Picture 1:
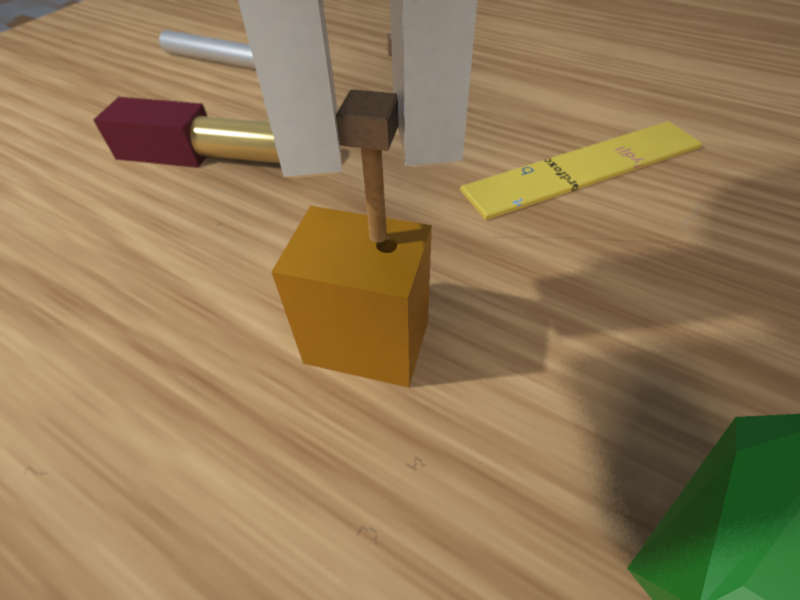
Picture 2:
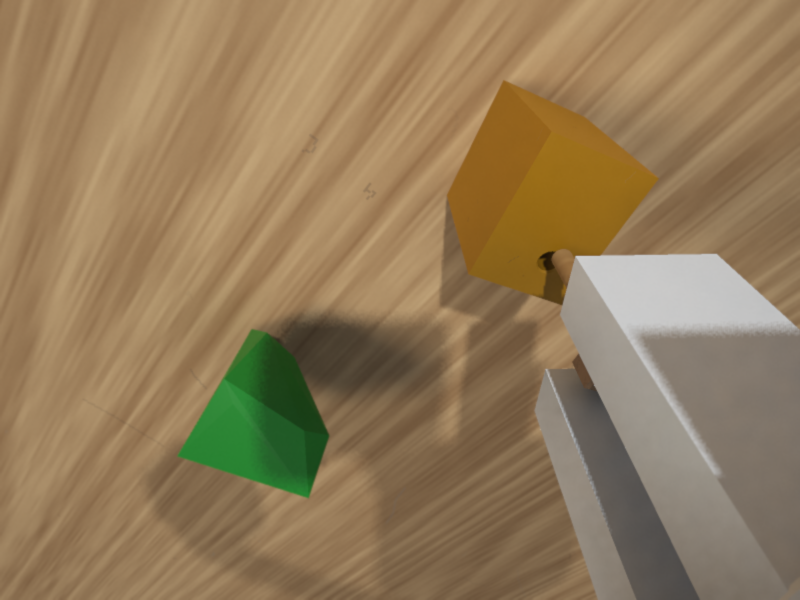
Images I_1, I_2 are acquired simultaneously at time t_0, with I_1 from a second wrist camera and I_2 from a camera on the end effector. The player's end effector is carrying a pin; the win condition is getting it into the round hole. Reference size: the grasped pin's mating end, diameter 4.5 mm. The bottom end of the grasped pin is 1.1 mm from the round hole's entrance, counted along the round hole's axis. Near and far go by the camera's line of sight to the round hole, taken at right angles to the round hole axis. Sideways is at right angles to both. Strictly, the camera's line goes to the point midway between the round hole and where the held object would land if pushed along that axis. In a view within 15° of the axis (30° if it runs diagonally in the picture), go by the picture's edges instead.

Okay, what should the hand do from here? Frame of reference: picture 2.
Shift the pin 2.8 mm to the left and 0.6 mm away from the viewer. Then push it straight in.
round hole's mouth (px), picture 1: (387, 244)
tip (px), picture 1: (378, 237)
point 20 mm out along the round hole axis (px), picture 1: (383, 181)
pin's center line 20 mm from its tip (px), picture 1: (373, 173)
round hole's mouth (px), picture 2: (549, 262)
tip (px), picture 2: (561, 256)
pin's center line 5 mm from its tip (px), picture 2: (568, 269)
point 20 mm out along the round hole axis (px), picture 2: (579, 317)
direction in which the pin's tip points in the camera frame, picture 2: [-0.04, -0.60, 0.80]
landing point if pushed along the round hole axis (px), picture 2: (559, 254)
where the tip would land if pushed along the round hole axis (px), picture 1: (378, 240)
